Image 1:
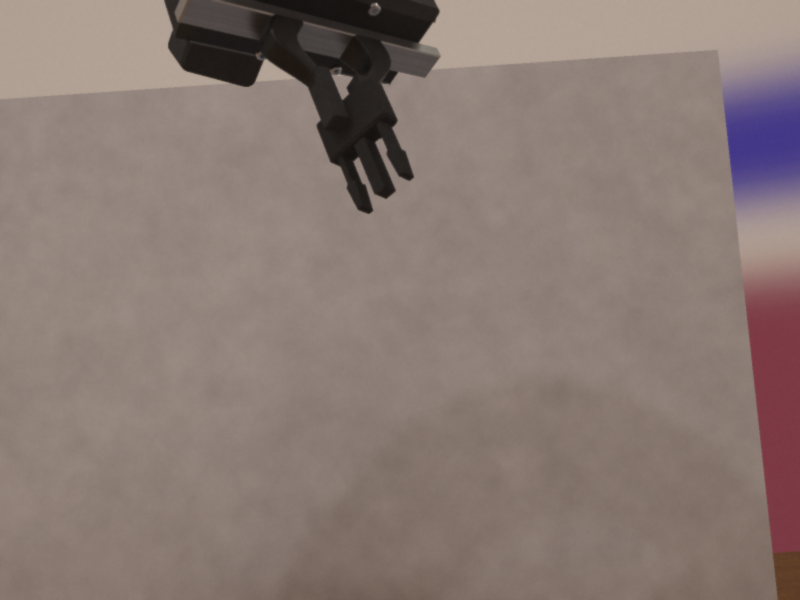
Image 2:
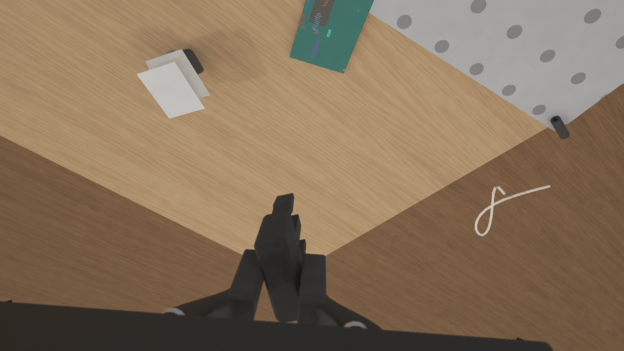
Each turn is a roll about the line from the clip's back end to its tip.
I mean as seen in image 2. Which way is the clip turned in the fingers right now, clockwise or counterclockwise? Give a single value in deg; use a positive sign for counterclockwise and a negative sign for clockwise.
17
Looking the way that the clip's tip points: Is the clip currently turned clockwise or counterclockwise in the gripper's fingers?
counterclockwise
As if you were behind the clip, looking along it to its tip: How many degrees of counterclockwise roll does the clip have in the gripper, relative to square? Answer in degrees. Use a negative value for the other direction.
17
